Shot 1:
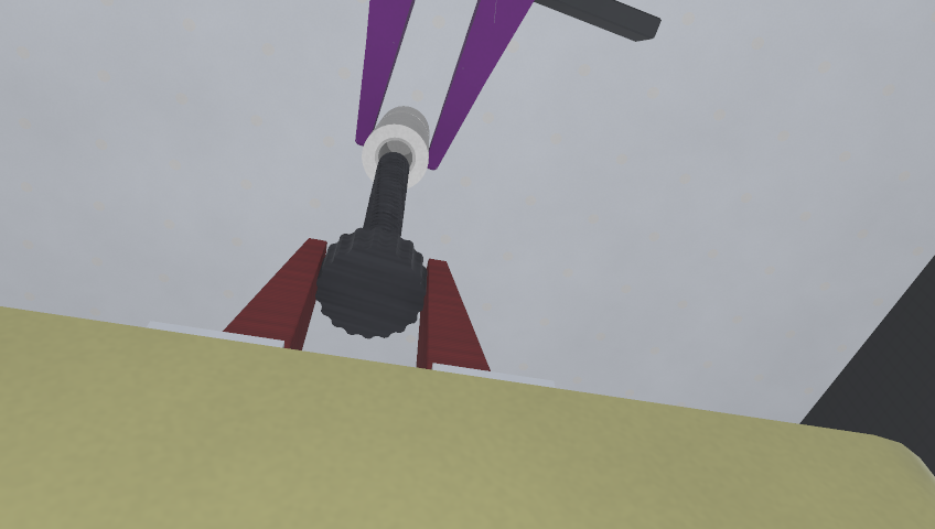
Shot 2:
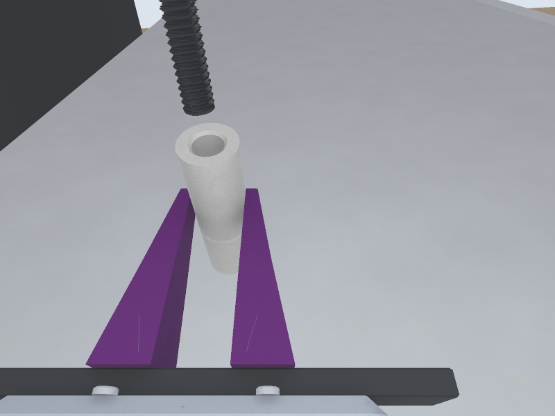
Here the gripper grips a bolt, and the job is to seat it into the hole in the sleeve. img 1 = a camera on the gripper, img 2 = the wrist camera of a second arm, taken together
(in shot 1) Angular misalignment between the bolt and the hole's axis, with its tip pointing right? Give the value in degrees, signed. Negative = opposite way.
+1

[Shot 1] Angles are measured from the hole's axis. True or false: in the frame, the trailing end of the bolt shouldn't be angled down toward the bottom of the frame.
True

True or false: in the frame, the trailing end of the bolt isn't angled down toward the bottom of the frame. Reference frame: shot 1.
False

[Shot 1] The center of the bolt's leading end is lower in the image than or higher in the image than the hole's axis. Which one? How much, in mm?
0 mm
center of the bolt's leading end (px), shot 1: (393, 166)
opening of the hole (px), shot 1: (395, 157)
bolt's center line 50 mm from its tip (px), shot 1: (374, 273)
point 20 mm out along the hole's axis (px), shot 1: (390, 170)
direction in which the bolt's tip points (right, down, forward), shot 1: [-0.02, -0.52, 0.85]
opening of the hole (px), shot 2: (207, 143)
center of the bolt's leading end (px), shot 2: (199, 109)
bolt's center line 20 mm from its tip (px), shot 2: (181, 19)
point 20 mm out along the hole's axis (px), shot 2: (193, 76)
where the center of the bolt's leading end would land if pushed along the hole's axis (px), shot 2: (206, 142)
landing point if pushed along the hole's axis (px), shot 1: (395, 159)

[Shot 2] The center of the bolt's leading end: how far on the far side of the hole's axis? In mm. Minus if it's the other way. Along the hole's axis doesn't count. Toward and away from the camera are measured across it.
0
